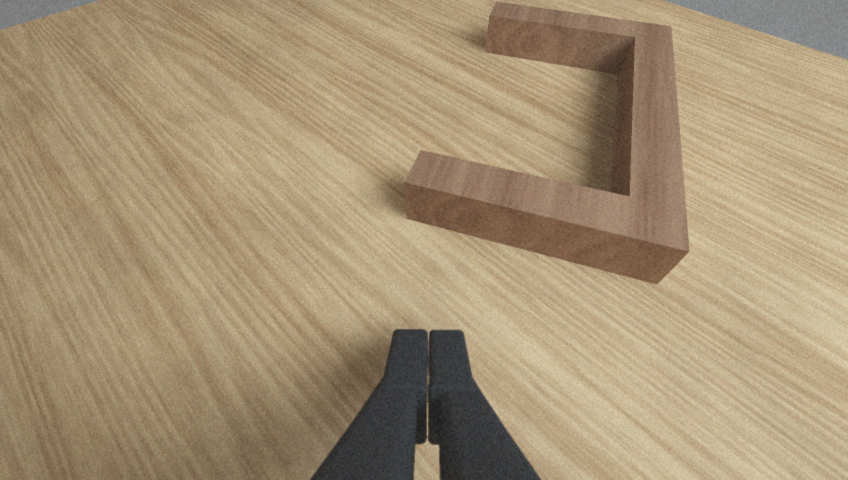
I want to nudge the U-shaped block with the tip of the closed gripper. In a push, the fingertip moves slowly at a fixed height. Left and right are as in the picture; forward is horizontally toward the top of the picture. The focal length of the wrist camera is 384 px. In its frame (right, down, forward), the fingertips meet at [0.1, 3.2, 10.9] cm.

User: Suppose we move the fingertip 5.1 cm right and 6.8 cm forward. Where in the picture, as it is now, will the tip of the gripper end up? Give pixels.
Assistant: [560, 178]

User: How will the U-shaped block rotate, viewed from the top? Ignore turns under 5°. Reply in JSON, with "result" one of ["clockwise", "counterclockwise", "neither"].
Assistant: {"result": "neither"}
